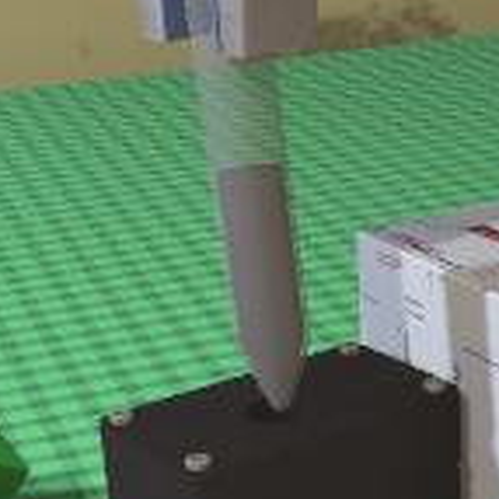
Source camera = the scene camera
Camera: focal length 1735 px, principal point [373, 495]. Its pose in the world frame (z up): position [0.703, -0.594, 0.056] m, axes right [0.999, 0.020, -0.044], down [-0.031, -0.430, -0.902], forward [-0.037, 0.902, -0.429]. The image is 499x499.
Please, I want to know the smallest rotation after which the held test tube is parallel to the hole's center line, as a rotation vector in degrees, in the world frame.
[5, 4, 0]
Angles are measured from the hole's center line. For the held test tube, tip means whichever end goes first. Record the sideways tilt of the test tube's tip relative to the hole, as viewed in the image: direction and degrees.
Right, 3.5°
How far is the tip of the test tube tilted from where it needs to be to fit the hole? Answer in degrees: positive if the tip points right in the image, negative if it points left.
+3.5°
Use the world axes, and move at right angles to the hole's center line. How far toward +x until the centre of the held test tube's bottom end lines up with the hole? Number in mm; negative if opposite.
-1
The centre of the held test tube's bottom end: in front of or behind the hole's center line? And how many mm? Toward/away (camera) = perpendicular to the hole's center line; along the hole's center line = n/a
Unclear from this view: probably between 15 mm in front and 5 mm in front. I'd look again from closer, or from another side.
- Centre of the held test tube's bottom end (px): [282, 406]
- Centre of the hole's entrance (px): [282, 409]
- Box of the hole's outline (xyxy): [244, 395, 319, 424]
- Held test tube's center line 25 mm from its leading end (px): [269, 314]
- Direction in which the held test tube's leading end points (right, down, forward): [0.11, 0.93, 0.35]
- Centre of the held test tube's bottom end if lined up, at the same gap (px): [281, 397]
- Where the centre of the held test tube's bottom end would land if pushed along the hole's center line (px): [283, 418]
